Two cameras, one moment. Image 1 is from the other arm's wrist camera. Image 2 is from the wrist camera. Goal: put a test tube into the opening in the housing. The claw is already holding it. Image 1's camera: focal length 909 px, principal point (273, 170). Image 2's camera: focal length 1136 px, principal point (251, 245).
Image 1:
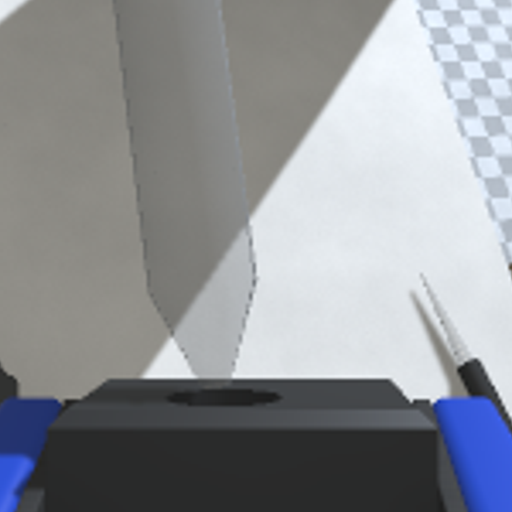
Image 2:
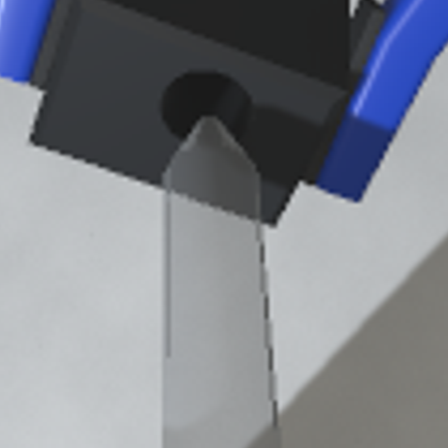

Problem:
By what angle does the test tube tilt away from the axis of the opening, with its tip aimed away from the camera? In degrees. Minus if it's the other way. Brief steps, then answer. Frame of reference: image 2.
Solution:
Tip at (209, 125)
50 mm back along its center line: (219, 377)
If it were straight, that would be at (171, 359)
The difference has a component of 13.6 px farther from the camera
At about 5.34 px/mm, that's 13.6 / 5.34 = 2.5 mm
Its tail end leans asin(2.5 / 50) = 3° that way, so its tip points closer to the camera
Answer: -3

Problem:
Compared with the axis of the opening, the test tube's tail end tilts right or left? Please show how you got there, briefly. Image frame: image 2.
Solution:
Tip at (209, 125)
50 mm back along its center line: (219, 377)
If it were straight, that would be at (171, 359)
The difference has a component of 50.6 px right
At about 7.88 px/mm, that's 50.6 / 7.88 = 6.4 mm
Its tail end leans asin(6.4 / 50) = 7° that way, so its tip points left
Answer: Right
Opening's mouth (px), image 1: (223, 397)
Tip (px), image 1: (215, 386)
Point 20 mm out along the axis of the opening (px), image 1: (224, 238)
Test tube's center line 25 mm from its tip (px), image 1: (191, 193)
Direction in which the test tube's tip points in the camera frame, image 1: [0.14, 0.98, -0.12]
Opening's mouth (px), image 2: (206, 110)
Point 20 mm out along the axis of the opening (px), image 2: (193, 190)
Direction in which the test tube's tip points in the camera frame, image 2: [-0.05, -0.71, 0.70]
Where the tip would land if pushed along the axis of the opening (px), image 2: (209, 121)
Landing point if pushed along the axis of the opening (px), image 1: (215, 395)

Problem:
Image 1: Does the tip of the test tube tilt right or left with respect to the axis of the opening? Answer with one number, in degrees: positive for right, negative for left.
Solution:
8

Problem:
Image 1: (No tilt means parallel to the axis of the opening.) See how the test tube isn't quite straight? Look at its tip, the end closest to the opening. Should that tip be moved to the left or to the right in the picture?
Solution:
Left

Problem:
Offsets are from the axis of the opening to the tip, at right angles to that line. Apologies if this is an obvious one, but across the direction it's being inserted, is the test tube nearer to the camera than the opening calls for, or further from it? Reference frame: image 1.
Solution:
further

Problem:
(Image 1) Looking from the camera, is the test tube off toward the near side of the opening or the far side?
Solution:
Far side
